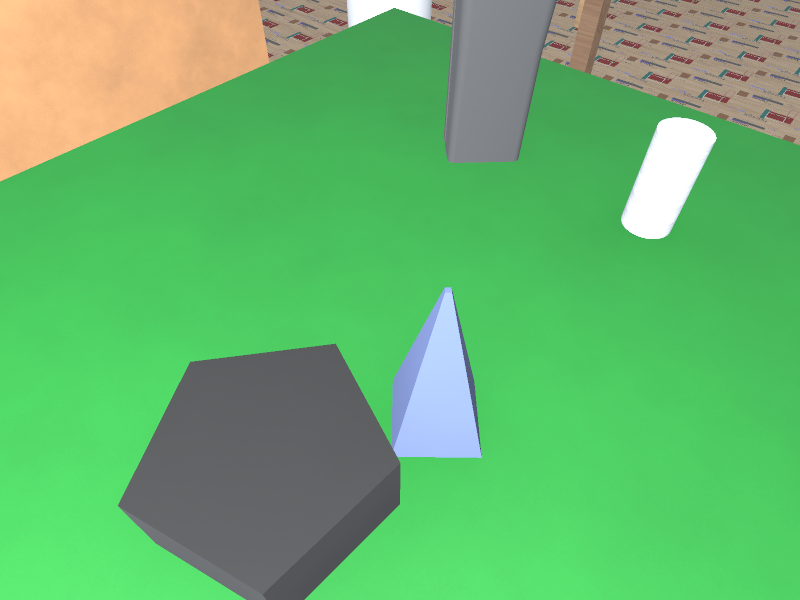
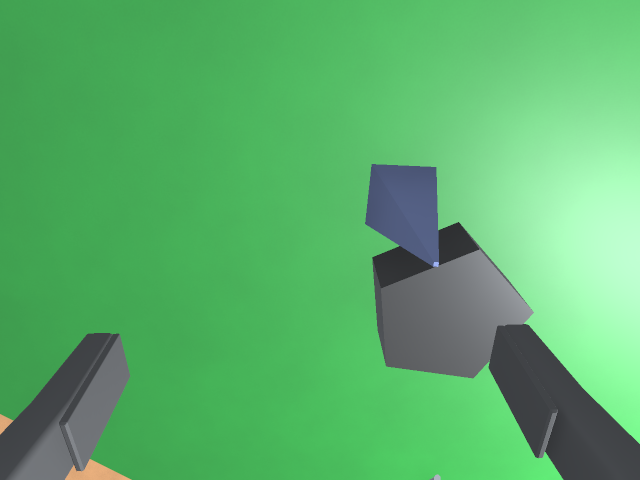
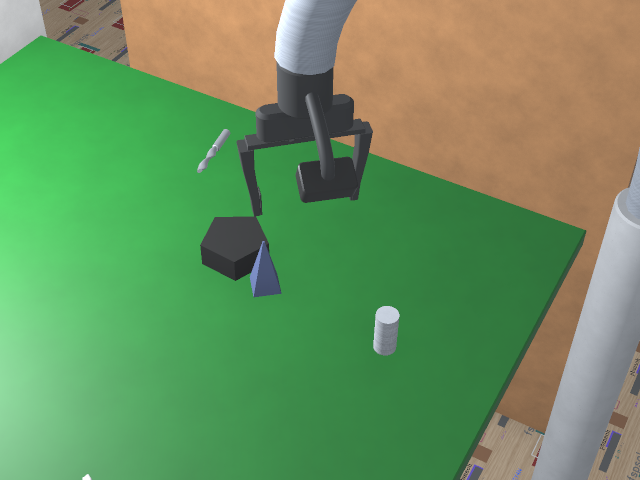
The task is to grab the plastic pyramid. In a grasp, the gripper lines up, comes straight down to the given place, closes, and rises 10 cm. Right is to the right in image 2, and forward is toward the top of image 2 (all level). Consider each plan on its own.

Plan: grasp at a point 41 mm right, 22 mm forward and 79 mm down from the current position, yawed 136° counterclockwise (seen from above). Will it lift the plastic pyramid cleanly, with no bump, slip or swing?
No.

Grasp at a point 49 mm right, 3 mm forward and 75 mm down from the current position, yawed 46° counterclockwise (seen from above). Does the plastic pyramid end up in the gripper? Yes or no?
Yes

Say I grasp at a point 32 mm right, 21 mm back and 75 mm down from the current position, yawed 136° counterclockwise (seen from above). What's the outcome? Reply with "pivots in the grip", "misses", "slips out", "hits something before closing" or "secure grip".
misses

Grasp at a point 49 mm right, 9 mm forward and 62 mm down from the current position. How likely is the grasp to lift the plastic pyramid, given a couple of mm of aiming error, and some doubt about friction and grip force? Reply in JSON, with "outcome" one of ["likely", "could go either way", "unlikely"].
{"outcome": "could go either way"}

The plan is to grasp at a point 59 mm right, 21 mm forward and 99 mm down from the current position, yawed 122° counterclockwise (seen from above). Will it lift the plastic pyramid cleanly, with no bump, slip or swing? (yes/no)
no

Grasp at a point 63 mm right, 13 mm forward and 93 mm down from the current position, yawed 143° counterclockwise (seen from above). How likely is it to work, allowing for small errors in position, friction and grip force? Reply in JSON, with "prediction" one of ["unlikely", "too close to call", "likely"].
{"prediction": "unlikely"}

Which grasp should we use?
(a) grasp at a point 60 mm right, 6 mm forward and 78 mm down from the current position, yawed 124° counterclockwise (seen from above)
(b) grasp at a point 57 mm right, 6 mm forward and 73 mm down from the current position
(b)

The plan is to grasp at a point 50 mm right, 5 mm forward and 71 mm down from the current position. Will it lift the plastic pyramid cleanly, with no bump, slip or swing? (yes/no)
yes

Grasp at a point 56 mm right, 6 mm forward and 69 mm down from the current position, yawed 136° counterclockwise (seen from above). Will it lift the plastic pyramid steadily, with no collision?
No.

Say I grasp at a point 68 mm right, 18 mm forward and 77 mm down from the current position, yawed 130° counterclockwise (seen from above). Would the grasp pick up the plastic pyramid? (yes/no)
no
